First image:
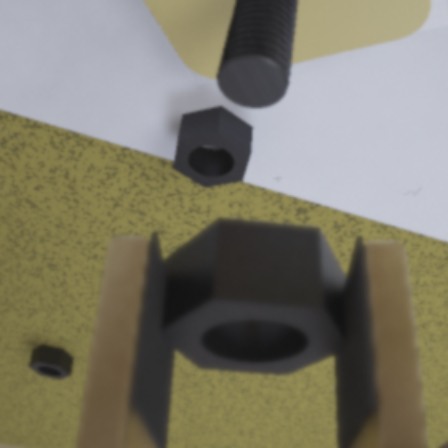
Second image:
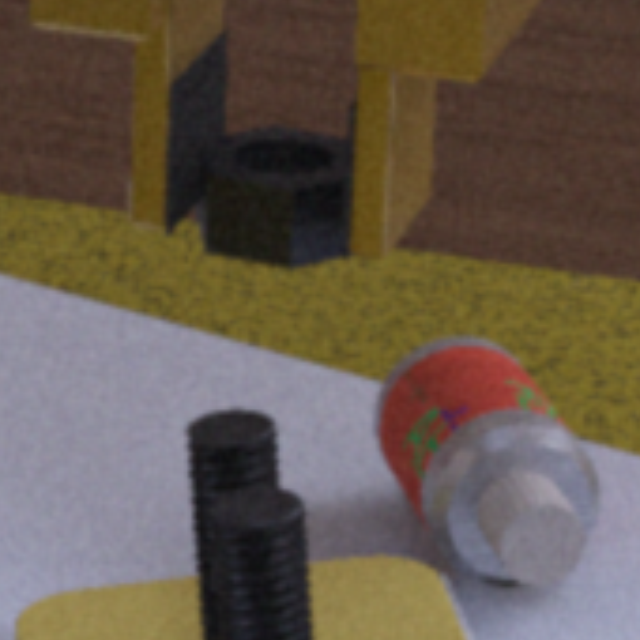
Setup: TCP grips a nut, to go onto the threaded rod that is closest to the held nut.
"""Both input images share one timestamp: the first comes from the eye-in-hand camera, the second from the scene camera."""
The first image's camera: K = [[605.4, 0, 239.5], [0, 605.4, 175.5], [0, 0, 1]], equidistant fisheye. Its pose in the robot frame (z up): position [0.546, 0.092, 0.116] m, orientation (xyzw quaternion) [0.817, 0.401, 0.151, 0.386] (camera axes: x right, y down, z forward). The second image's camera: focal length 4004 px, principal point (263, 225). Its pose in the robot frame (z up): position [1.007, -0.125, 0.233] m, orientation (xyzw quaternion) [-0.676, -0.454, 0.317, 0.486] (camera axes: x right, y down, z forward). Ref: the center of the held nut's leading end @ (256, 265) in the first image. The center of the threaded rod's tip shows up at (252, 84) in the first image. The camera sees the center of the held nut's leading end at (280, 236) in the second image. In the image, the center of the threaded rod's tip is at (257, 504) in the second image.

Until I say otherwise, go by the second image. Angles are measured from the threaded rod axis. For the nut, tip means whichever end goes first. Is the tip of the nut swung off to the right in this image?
No.
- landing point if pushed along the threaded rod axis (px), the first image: (281, 77)
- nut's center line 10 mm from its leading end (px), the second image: (283, 157)
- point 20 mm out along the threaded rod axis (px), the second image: (246, 351)
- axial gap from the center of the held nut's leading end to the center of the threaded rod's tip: 34.2 mm
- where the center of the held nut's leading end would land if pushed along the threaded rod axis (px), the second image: (298, 500)
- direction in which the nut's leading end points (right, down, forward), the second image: [-0.03, 0.93, 0.36]
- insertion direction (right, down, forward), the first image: [0.13, -0.77, 0.63]
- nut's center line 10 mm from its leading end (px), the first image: (254, 341)

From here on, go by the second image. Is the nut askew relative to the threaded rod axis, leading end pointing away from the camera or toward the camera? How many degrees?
2° away

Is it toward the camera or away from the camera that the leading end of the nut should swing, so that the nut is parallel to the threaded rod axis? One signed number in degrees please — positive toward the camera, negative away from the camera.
2
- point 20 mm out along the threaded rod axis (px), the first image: (234, 181)
